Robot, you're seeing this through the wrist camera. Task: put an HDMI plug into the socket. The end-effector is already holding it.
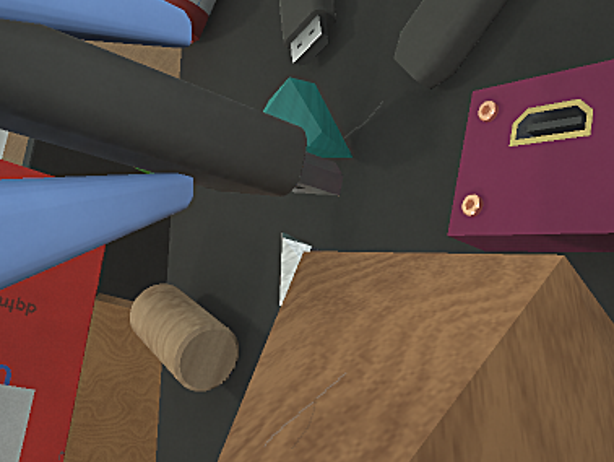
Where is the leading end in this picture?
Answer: (309,177)

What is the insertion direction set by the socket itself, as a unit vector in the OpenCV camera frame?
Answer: [0.76, 0.35, 0.56]

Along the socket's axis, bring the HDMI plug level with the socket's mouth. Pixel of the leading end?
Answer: (495,254)

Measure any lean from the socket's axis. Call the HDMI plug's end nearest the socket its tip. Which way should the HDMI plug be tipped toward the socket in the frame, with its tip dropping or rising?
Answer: dropping

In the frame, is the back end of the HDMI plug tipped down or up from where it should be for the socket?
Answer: down

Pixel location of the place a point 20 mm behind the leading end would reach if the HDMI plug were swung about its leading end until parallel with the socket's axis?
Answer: (183,125)

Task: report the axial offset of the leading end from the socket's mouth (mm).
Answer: 40.7

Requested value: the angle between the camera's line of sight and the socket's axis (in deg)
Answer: 43

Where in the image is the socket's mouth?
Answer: (550,122)

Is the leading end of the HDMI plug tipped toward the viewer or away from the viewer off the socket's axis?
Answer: away

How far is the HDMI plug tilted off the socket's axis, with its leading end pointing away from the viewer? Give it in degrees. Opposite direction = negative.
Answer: +9

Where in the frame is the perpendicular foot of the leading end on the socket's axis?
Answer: (379,16)

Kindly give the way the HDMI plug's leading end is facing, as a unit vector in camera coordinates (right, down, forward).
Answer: [0.69, 0.27, 0.67]

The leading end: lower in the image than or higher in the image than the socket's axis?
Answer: lower
